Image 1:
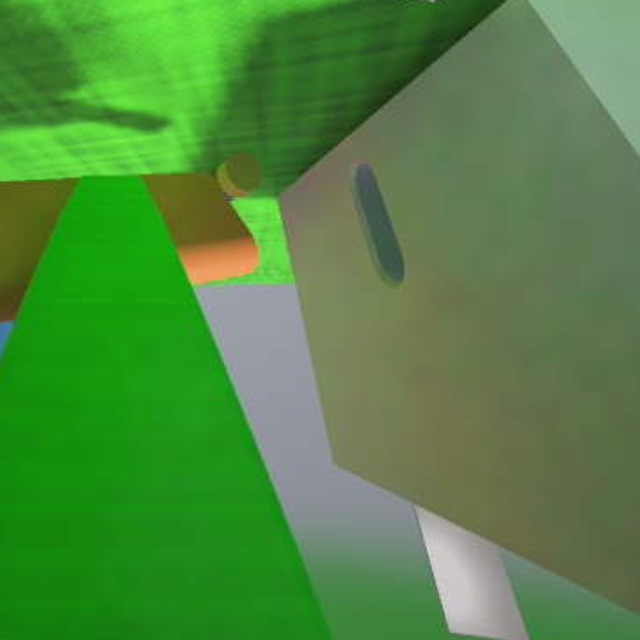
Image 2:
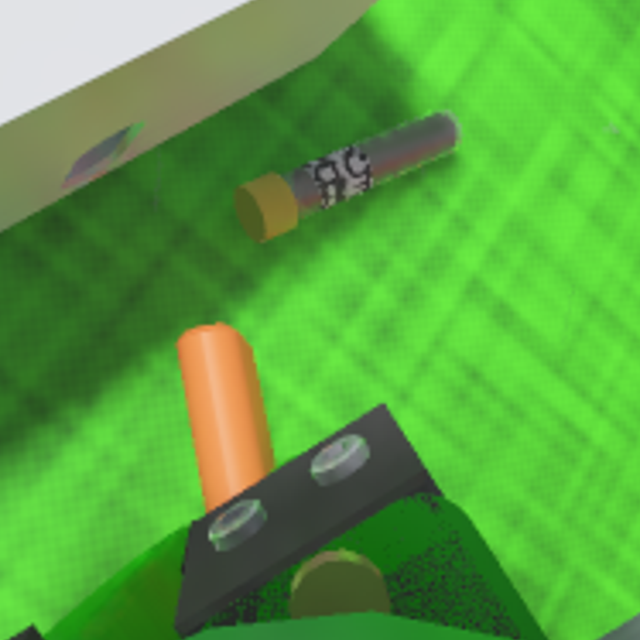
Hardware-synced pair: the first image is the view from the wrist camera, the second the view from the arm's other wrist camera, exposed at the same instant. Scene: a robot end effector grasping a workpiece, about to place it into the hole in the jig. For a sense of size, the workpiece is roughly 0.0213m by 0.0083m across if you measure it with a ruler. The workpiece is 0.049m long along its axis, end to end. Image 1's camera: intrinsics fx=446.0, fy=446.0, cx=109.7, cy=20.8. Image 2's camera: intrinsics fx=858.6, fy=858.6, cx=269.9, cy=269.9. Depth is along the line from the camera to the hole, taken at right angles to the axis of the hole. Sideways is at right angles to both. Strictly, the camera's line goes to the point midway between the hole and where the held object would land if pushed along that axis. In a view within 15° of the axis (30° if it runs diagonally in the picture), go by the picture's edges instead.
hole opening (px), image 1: (373, 219)
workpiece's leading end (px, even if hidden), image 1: (226, 218)
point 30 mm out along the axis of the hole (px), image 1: (224, 218)
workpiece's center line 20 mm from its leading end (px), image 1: (141, 228)
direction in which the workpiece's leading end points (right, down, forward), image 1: [0.88, 0.12, 0.47]
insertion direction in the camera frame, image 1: [1.00, 0.01, 0.02]
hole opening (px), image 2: (100, 157)
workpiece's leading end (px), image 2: (215, 339)
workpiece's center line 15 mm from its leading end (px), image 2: (235, 446)
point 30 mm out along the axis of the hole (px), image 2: (217, 341)
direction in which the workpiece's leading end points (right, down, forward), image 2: [-0.20, -0.94, 0.27]
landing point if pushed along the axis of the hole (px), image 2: (100, 157)
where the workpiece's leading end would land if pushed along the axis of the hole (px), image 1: (373, 218)
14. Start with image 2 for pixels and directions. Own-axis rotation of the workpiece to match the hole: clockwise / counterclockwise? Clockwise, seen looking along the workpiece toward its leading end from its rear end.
clockwise
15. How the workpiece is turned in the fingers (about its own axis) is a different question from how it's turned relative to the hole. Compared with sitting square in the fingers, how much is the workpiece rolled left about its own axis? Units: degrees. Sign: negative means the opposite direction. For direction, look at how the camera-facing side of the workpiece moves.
-3
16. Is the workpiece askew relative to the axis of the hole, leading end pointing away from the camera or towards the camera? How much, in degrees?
19 degrees away
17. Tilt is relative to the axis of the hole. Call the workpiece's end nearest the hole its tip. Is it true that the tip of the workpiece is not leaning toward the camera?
Yes
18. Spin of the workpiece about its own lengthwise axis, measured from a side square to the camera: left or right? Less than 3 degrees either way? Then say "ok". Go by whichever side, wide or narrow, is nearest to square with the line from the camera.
left
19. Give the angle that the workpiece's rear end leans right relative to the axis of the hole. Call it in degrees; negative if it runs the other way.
-21
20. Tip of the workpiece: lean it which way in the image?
Left
